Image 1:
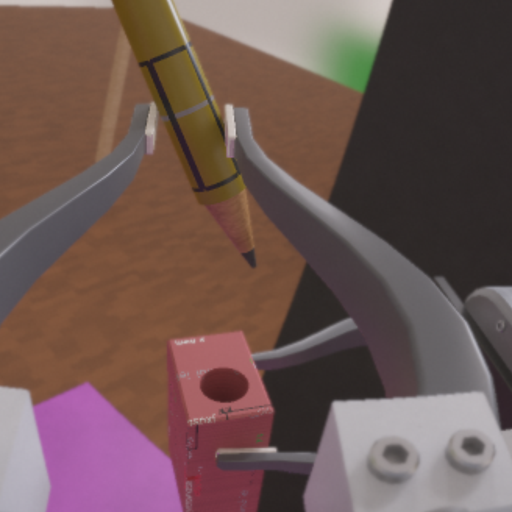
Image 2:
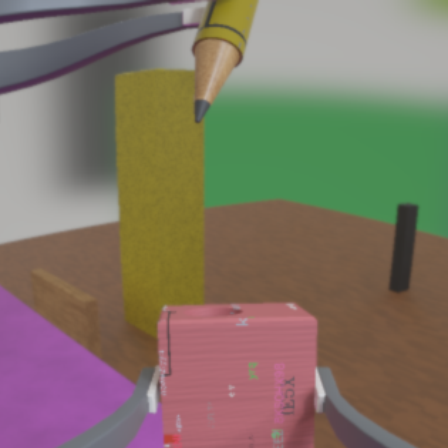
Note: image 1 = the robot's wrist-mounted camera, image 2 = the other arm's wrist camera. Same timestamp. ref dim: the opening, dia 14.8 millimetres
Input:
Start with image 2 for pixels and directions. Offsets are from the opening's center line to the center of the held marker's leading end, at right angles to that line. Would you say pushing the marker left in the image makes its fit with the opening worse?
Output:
Yes
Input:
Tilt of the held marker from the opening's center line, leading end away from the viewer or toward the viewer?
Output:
toward
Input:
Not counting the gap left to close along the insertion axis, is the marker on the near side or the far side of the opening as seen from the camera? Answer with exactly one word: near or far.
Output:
near
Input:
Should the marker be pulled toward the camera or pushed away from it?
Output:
pushed
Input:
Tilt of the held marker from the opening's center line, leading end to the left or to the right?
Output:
left
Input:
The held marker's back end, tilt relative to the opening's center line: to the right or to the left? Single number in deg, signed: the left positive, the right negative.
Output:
-13
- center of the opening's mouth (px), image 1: (224, 384)
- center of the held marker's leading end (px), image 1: (254, 266)
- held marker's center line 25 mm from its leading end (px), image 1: (217, 180)
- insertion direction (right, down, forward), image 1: [-0.02, 0.92, 0.40]
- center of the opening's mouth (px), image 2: (213, 311)
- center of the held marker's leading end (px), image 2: (197, 121)
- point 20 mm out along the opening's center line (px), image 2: (211, 230)
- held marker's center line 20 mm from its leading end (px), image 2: (215, 58)
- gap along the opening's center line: 46.1 mm
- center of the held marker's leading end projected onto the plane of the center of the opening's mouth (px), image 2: (200, 315)
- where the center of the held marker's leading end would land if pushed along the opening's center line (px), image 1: (242, 389)
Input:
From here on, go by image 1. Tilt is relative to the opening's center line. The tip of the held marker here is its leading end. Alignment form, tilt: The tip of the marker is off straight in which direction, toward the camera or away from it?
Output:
The tip is off straight by 8° toward the camera.
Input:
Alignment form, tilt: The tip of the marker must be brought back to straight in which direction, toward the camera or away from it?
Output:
The tip must be brought back 8° away from the camera.
